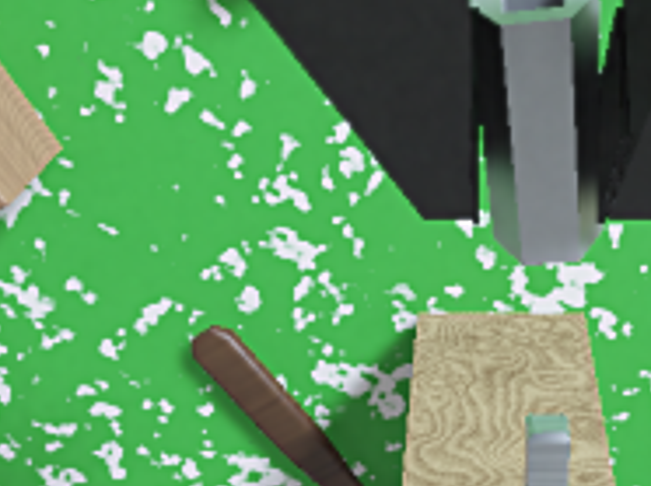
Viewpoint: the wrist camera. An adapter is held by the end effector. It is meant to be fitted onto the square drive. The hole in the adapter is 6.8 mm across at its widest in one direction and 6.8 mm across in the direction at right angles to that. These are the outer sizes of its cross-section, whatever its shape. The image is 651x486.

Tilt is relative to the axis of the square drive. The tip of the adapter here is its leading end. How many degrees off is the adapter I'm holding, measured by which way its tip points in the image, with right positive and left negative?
5°
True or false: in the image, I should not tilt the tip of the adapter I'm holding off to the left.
False
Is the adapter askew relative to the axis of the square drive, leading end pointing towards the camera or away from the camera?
away
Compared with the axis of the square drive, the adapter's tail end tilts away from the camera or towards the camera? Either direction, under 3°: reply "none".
towards
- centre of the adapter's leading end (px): [548, 235]
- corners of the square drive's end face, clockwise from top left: [529, 412], [564, 412], [567, 434], [530, 434]
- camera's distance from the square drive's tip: 14.6 cm
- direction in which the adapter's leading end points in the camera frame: [0.11, 0.73, 0.67]
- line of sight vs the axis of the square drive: 53°
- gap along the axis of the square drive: 31.0 mm
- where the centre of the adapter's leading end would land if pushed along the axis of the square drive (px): [541, 426]
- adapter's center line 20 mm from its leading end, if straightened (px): [554, 83]
